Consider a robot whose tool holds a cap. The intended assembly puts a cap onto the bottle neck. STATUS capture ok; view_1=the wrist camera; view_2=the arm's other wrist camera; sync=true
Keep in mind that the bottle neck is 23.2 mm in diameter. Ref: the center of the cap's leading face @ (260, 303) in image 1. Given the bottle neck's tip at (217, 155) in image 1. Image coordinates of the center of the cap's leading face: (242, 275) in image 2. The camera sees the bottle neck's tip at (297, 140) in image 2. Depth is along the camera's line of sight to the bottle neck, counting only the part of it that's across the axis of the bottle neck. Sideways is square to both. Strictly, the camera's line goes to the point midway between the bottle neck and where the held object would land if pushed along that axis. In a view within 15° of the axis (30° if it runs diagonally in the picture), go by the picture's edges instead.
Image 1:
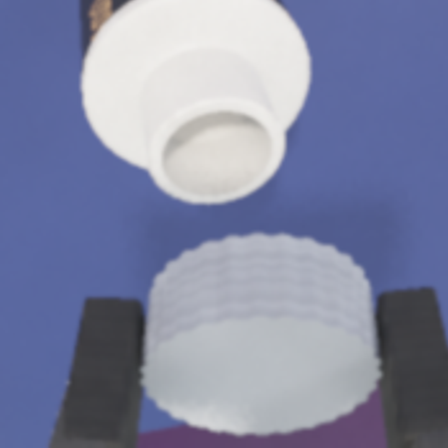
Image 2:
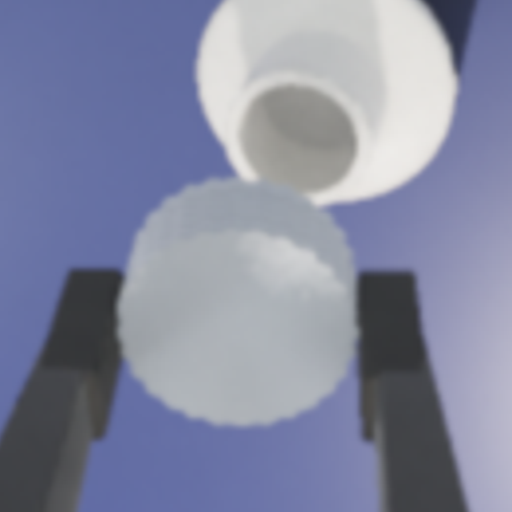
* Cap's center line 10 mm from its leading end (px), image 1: (260, 364)
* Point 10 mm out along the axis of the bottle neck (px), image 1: (228, 194)
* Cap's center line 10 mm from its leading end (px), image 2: (238, 320)
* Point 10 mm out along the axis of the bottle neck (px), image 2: (282, 171)
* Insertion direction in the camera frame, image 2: [0.20, -0.46, 0.86]
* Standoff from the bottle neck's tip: 34.6 mm
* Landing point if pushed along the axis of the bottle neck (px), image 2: (300, 151)
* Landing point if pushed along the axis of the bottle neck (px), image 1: (214, 147)

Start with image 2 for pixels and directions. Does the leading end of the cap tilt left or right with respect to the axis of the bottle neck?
Left

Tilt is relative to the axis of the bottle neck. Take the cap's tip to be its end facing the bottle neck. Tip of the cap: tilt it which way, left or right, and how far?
10° to the right

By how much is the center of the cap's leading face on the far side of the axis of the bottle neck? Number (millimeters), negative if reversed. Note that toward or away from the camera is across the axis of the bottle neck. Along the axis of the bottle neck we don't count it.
+1.6

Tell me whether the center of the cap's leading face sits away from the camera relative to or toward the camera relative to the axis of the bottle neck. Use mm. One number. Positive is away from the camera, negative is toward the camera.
+1.6

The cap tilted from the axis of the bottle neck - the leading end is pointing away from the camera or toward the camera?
Away

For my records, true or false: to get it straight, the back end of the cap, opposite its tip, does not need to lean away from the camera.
False
